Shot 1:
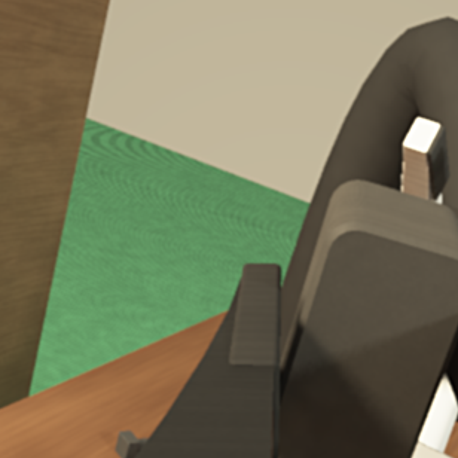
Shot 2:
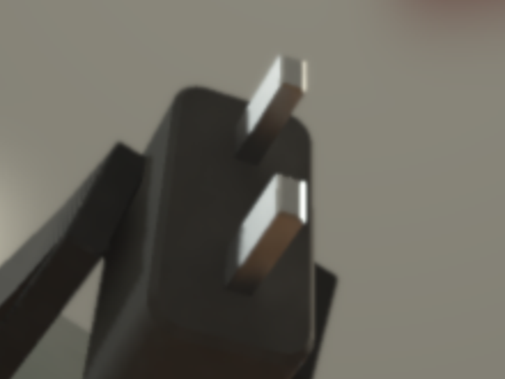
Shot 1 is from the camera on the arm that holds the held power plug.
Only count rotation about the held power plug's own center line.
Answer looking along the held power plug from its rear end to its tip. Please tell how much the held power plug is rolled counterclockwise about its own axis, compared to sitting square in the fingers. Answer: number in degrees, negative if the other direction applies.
-14.8
